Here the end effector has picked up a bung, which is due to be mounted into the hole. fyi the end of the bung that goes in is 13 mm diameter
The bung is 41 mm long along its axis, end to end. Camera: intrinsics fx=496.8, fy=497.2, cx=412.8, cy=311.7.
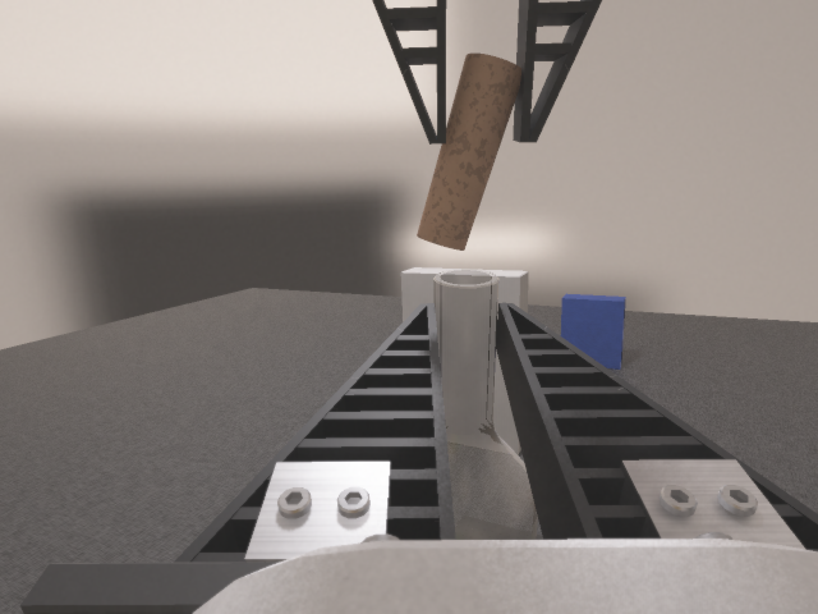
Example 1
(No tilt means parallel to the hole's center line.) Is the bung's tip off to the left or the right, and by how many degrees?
The left, 16.9°
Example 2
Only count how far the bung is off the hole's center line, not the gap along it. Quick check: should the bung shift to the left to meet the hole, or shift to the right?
It should shift to the right.
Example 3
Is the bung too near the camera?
Yes
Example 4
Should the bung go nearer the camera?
No
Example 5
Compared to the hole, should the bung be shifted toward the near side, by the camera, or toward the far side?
Toward the far side, 5 mm.
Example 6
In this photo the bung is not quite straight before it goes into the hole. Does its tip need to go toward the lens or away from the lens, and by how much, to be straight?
Away from the lens, 6.6°
